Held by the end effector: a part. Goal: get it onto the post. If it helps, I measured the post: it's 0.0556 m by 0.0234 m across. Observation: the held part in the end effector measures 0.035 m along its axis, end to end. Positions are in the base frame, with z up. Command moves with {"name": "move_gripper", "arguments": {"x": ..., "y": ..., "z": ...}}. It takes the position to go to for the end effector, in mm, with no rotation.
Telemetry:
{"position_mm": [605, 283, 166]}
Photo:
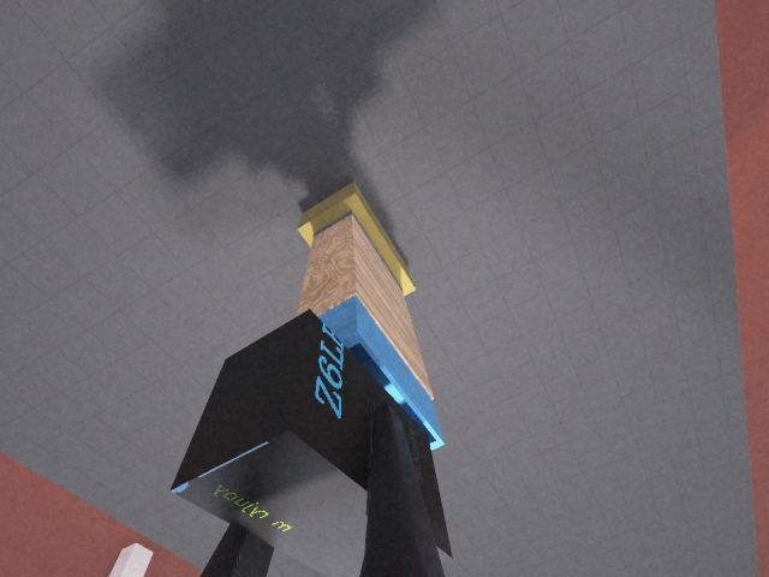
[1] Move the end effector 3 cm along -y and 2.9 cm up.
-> {"name": "move_gripper", "arguments": {"x": 605, "y": 253, "z": 195}}

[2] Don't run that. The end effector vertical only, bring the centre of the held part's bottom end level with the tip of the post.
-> {"name": "move_gripper", "arguments": {"x": 605, "y": 283, "z": 162}}
